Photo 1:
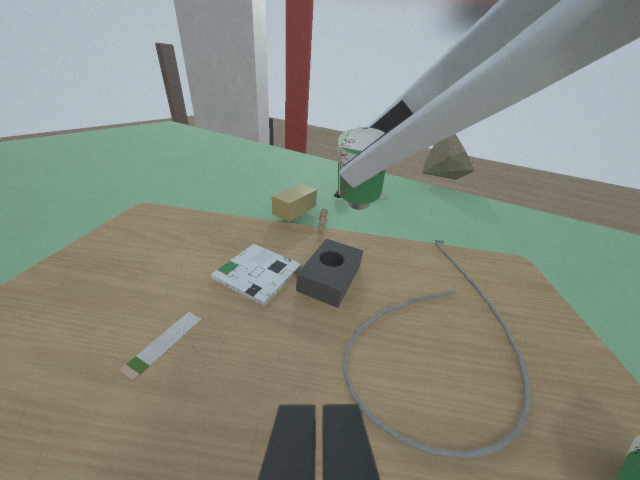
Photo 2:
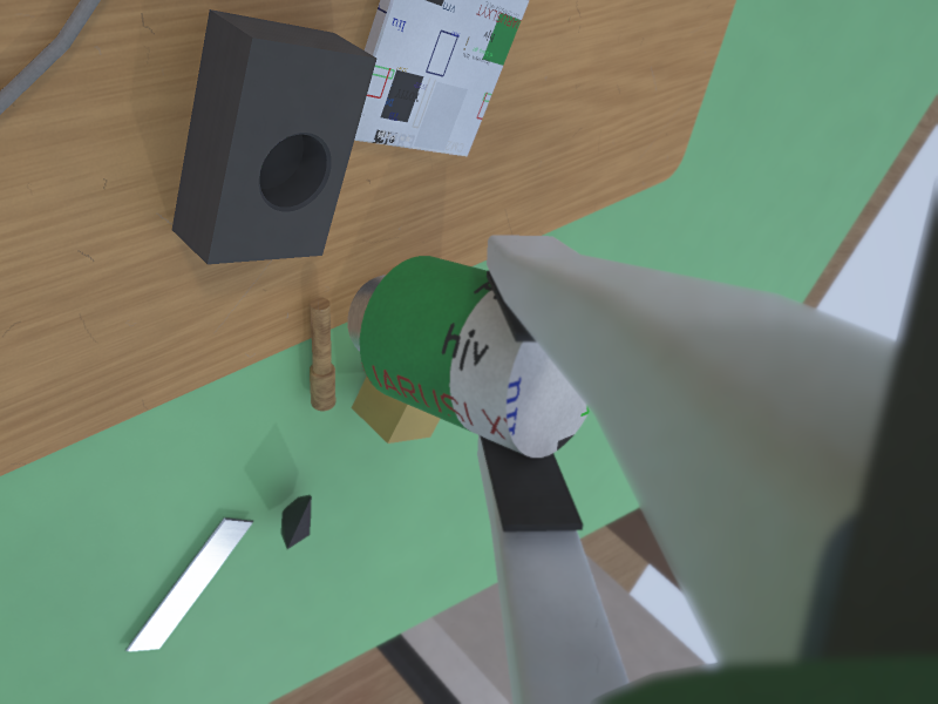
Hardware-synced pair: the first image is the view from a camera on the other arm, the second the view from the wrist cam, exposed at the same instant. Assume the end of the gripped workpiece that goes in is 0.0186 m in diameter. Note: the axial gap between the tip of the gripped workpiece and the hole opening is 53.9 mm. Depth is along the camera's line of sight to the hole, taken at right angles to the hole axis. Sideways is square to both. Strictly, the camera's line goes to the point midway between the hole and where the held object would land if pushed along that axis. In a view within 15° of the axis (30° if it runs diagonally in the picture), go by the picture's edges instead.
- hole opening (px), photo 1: (331, 258)
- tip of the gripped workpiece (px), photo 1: (358, 201)
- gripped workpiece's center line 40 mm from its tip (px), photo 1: (362, 154)
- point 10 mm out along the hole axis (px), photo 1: (333, 249)
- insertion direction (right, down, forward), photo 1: [-0.08, 0.82, 0.56]
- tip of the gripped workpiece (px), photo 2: (378, 315)
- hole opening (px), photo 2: (296, 173)
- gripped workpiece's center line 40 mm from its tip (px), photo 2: (517, 362)
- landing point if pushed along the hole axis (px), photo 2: (249, 204)
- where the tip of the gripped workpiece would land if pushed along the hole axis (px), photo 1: (348, 257)
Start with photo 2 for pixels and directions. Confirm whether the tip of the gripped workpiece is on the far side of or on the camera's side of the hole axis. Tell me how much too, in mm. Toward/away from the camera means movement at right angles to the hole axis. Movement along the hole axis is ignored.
camera's side, 6 mm
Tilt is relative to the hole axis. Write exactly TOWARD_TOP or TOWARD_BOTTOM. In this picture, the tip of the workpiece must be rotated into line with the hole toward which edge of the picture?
TOWARD_TOP
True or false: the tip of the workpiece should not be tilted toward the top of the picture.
False
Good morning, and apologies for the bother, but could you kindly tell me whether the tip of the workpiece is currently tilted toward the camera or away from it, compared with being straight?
Away
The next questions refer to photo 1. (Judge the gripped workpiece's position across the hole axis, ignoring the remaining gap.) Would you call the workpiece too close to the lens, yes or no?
No
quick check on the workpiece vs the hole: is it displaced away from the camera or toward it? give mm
away from the camera, 5 mm
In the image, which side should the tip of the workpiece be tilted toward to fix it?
Left
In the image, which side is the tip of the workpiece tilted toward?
Right
